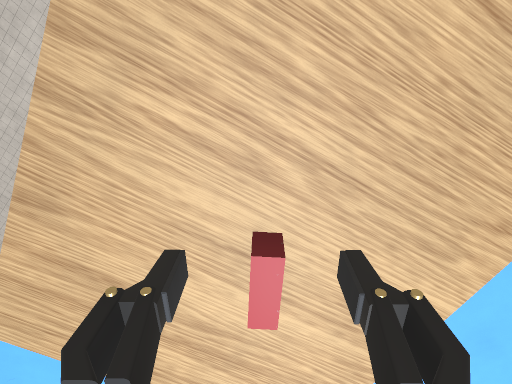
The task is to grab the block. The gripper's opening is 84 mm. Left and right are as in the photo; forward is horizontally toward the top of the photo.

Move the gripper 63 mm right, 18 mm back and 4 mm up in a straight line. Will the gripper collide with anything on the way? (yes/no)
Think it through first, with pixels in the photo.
Path of the gripper's tip: (262, 263) to (374, 295)
Height above the table: 40 mm to 45 mm
Nothing is in the way.
Answer: no
